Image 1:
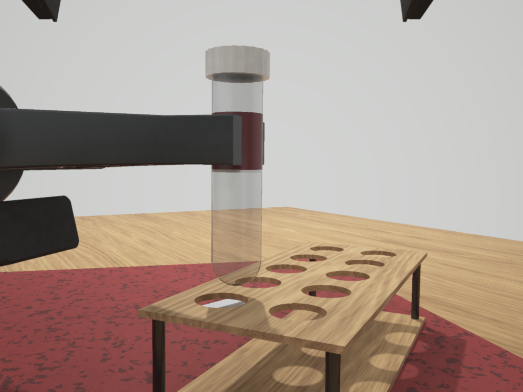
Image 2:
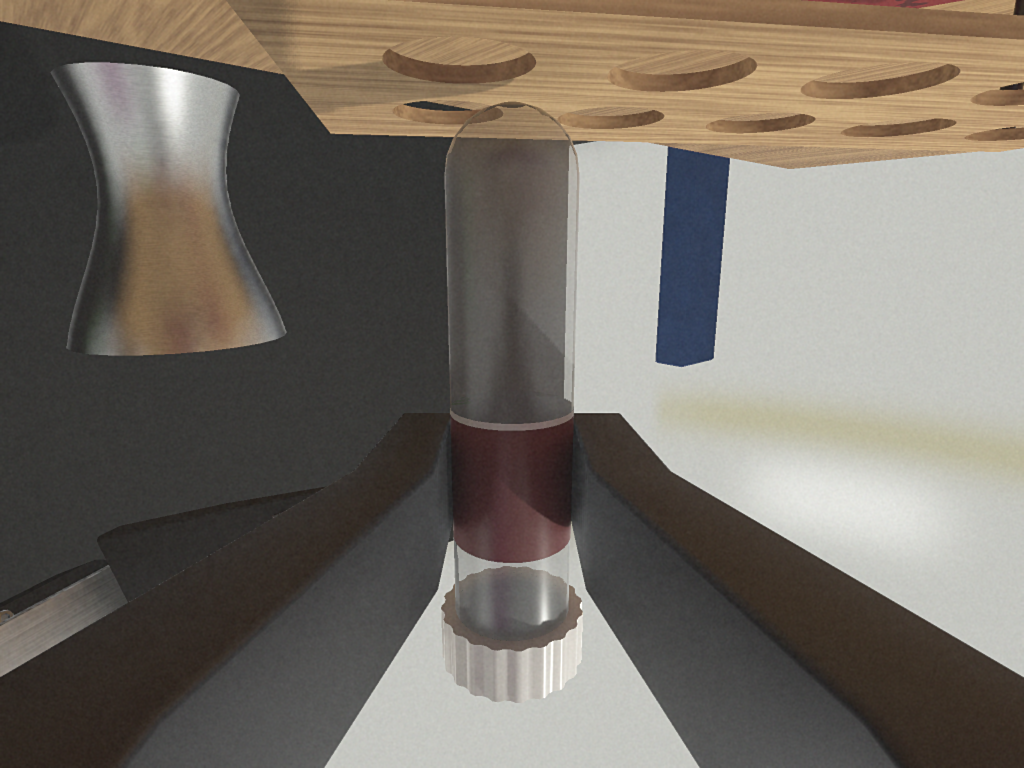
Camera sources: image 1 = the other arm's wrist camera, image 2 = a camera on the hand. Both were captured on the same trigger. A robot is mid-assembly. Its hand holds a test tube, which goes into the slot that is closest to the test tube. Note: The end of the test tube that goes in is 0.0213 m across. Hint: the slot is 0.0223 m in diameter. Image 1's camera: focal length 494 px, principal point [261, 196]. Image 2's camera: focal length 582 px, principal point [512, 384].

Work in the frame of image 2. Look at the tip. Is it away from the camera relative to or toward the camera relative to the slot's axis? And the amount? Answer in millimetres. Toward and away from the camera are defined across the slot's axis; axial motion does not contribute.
away, 3.4 mm
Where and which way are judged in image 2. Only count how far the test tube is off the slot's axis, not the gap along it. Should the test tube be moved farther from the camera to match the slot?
No
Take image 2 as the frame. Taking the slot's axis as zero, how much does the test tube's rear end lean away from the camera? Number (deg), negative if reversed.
0
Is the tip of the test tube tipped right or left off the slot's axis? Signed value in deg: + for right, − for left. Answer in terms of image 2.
0
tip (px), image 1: [236, 284]
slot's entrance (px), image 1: [221, 299]
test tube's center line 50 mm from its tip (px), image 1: [237, 167]
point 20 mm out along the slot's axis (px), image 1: [221, 252]
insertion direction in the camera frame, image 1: [-0.01, 1.00, 0.07]
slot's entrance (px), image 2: [460, 63]
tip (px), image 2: [512, 104]
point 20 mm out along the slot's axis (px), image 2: [462, 206]
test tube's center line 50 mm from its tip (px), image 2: [512, 416]
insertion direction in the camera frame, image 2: [0.00, -0.97, -0.23]
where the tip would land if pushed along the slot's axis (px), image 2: [512, 70]
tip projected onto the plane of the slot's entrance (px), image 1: [236, 295]
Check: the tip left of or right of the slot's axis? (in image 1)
right
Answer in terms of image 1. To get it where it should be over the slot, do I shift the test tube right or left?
left
